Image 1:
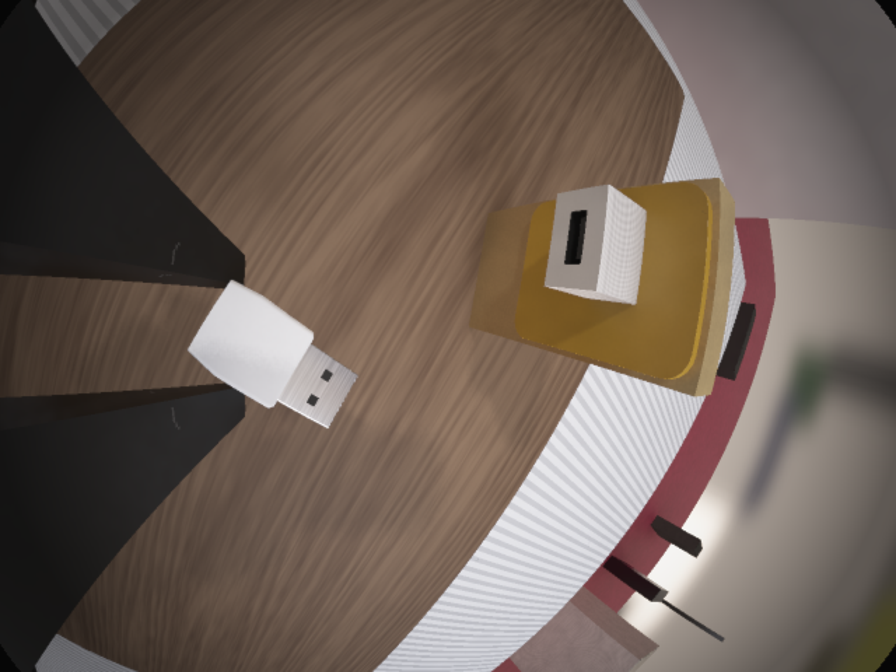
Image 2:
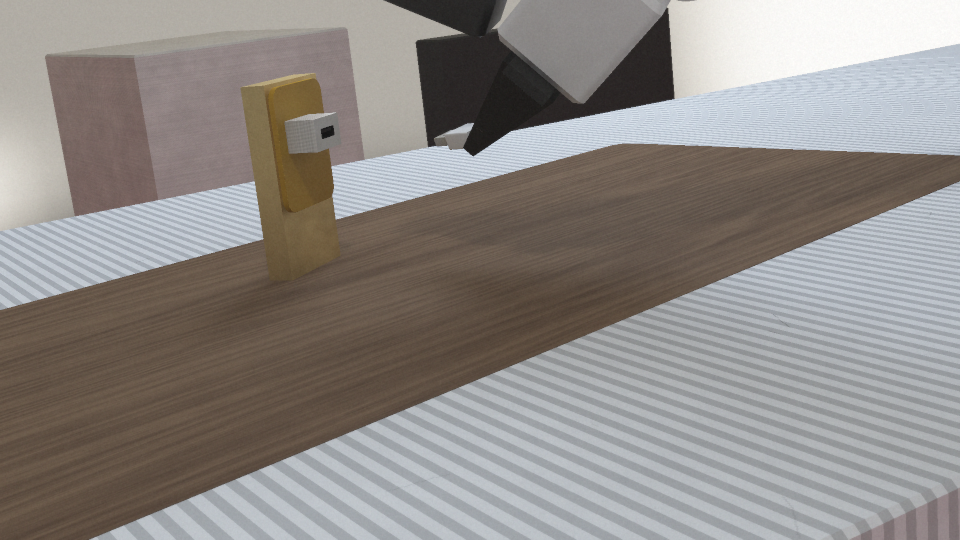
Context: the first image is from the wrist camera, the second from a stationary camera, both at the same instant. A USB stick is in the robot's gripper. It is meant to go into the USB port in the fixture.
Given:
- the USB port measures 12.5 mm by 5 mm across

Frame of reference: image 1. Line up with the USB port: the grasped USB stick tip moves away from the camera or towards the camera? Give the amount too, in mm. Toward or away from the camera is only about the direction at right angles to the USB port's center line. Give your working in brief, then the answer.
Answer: Image 1: leading end at (339, 399), USB port at (575, 237)
Image 2: leading end at (443, 138), USB port at (327, 132)
Let g be the gap along the axis, d the offset away from image 1's camera, and s the offset downward in image 1
s ≈ 40.6 mm
In image 1 it looks 27.3 mm out along the axis: 0.7 g + 0.66 d - 0.27 s = 27.3
In image 2 it looks 6.2 mm across the axis (down is positive): 0.99 d - 0.17 s = 6.2
Solving: g = 42.2 mm, d = 13.2 mm
So: Towards, 13.2 mm
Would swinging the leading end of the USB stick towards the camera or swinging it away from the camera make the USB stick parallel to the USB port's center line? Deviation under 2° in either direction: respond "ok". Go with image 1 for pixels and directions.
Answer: Towards
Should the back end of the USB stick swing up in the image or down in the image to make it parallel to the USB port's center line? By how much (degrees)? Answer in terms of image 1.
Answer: Down, 29°
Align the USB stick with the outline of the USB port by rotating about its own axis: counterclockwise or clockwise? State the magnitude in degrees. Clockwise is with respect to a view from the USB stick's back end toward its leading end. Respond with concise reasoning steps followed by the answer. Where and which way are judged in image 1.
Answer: Across its leading end, its midline runs from (324, 425) to (354, 373)
Matched to the USB port, that would run from (323, 423) to (356, 374)
So it's rolled about 10° counterclockwise
So: Clockwise, 10°
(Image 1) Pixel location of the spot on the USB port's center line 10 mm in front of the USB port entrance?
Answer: (543, 223)
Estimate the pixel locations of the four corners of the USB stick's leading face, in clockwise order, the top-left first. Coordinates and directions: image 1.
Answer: (350, 371), (359, 375), (328, 429), (321, 422)
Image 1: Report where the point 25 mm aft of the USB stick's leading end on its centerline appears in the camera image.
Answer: (229, 329)
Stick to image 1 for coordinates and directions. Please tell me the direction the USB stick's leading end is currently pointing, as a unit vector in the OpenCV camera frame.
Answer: [0.63, 0.54, 0.55]
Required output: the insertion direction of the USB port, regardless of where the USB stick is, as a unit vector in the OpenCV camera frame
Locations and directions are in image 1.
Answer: [0.88, 0.10, 0.47]
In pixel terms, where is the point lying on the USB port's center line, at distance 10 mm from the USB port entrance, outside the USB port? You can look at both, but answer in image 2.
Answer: (345, 131)
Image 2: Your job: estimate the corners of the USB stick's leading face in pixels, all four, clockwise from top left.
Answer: (433, 138), (451, 129), (454, 138), (436, 146)
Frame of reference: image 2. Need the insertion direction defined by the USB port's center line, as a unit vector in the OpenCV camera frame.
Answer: [-0.92, 0.00, 0.40]
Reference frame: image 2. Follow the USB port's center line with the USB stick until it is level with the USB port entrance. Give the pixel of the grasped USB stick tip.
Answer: (370, 142)
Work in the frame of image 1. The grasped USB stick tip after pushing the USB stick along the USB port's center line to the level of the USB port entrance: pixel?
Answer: (509, 402)
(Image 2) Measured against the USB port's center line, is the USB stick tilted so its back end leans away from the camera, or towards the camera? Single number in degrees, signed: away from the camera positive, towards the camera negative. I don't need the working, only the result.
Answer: -30
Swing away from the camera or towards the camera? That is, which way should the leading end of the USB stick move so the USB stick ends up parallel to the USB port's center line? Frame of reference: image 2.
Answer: Towards
